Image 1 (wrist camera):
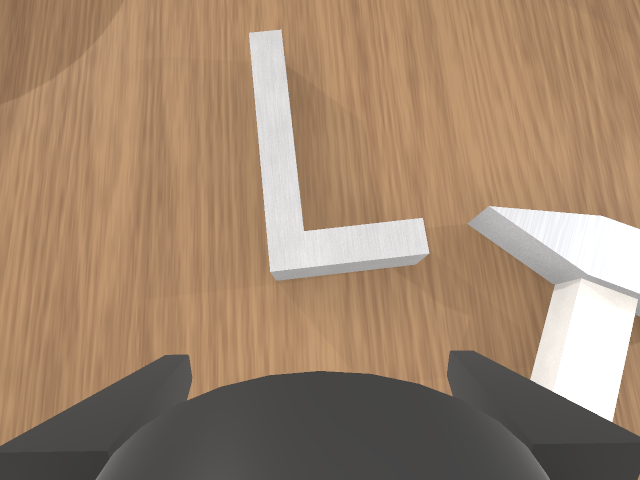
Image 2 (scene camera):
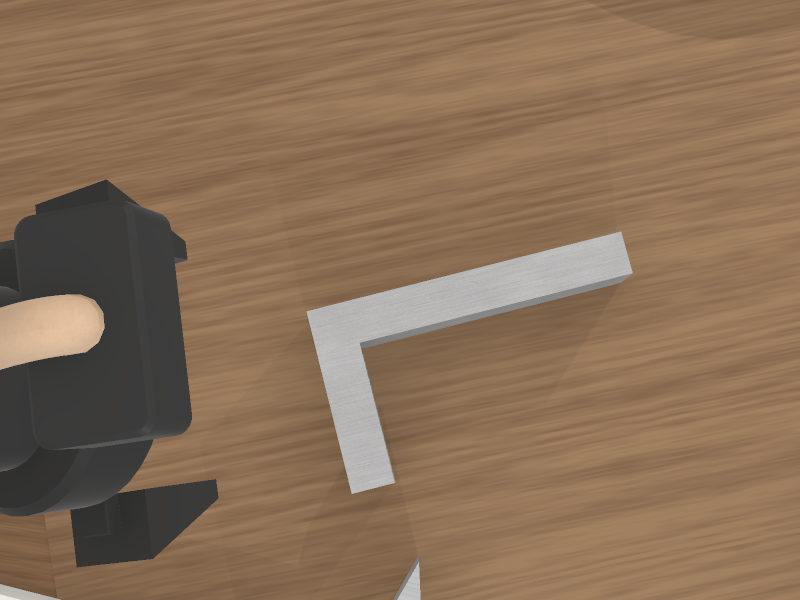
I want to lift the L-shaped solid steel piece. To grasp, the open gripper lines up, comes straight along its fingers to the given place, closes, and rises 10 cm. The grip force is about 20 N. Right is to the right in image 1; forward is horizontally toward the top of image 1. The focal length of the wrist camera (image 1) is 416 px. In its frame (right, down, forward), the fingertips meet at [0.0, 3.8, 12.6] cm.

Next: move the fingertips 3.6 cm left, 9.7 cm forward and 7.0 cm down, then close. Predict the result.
It's held firmly, and lifts cleanly.
